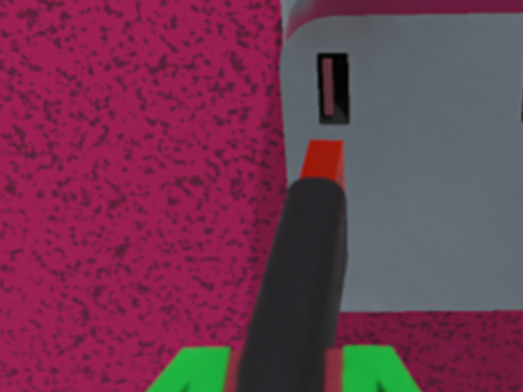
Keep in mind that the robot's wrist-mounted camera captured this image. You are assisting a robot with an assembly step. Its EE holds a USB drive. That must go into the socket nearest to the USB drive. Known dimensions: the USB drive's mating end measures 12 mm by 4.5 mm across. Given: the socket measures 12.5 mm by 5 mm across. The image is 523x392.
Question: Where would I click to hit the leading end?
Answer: (327, 180)
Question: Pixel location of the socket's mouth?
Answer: (333, 89)
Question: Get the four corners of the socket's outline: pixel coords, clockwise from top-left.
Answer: (315, 52), (348, 52), (350, 124), (319, 125)
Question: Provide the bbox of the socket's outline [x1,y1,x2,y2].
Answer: [315, 52, 350, 125]
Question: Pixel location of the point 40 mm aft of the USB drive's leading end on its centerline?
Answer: (287, 368)
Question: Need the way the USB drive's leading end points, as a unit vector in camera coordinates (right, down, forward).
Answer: [0.08, -0.56, 0.82]
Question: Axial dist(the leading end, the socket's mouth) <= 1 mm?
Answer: no
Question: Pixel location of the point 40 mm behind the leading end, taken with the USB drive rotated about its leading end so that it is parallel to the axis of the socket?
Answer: (315, 390)
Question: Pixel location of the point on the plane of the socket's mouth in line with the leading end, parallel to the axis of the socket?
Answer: (334, 78)
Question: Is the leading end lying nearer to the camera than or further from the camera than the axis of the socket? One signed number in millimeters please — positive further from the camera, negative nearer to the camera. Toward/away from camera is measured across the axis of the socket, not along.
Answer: -1.9
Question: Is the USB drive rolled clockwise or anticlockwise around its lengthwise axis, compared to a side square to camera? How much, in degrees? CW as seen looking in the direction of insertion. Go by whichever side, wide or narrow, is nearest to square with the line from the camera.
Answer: anticlockwise, 13 deg
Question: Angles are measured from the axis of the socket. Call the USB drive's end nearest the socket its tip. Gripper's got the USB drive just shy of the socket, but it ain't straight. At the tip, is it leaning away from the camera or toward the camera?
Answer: Away
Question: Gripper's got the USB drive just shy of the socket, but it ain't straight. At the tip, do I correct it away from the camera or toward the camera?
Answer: Toward
